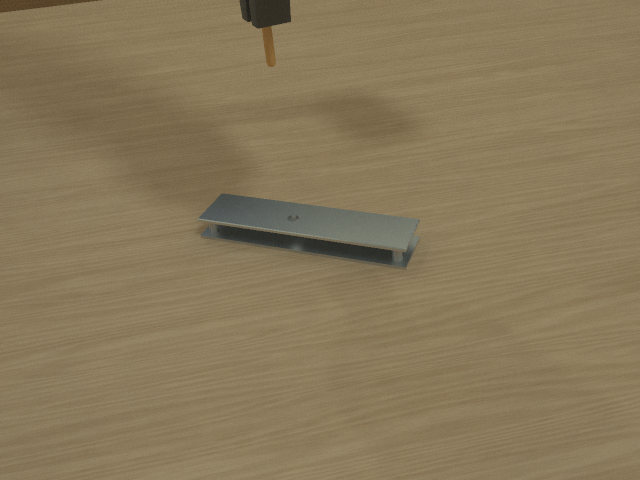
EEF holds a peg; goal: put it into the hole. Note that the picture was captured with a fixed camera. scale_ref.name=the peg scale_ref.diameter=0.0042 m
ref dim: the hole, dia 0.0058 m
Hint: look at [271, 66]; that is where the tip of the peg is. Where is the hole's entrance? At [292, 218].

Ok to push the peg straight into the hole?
Not yet. Tilt the peg's upper end 3° toward the viewer, pivoting on its lower end. Shift the peg 1.8 mm to the right and 2.8 mm toward the viewer. Then push it straight in.
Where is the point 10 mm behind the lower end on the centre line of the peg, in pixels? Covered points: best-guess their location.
[268, 43]
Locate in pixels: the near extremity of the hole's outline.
[293, 221]
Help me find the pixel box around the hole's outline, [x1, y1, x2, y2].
[286, 215, 298, 221]
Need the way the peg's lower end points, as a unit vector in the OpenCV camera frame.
[0.10, 0.86, 0.50]
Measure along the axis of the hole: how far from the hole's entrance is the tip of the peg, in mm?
75.6 mm
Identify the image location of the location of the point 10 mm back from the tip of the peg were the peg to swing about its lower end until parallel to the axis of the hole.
[269, 44]
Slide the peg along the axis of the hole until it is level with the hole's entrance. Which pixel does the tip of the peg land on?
[288, 215]
